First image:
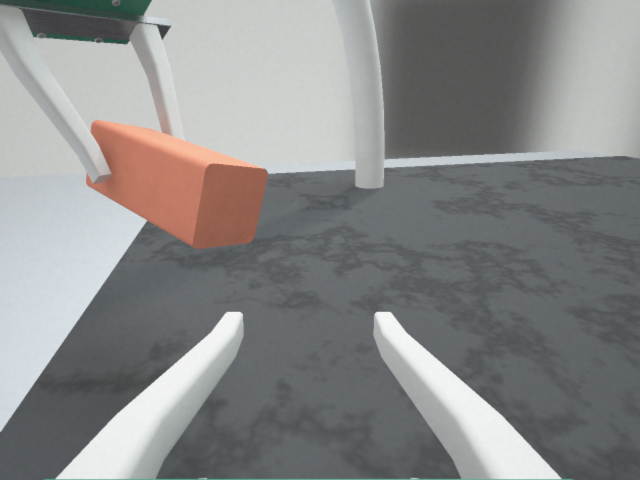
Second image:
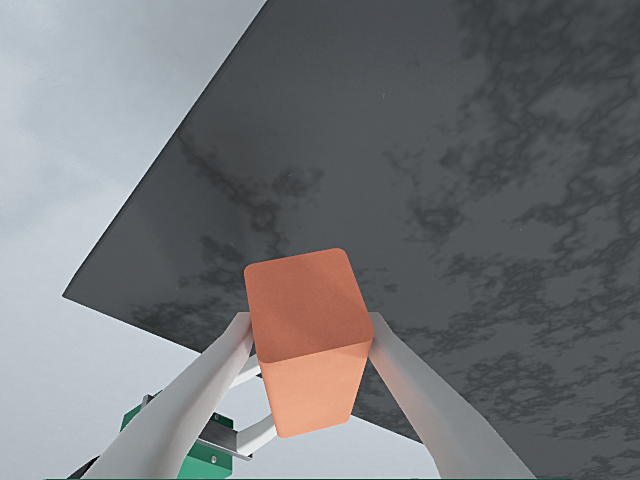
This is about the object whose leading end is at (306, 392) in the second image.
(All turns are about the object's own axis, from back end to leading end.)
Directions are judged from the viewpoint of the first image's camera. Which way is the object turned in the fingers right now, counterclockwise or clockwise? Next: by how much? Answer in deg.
clockwise, 13°

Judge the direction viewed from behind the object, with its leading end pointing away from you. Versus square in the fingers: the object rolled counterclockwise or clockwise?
counterclockwise
